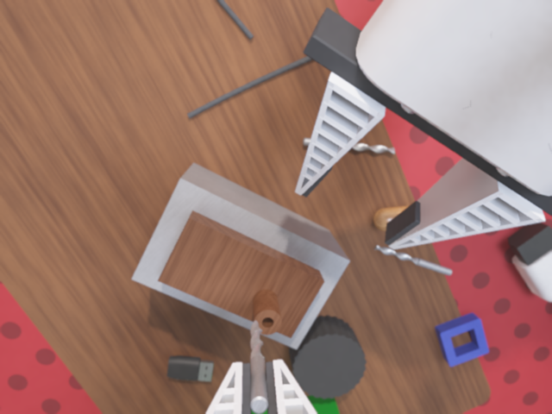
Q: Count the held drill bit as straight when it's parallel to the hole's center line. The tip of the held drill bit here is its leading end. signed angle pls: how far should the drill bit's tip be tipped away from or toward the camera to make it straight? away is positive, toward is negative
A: -10°

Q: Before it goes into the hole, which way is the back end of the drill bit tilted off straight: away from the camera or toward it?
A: The back end is tilted 10° toward the camera.

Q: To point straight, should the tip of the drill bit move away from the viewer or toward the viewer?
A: toward

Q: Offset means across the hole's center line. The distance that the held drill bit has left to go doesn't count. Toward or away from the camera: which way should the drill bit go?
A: Away from the camera

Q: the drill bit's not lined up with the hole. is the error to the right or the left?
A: to the left

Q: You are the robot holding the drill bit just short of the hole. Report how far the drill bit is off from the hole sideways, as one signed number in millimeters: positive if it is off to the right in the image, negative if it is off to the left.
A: -4.9 mm

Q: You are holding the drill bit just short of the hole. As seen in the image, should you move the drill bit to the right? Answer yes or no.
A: Yes
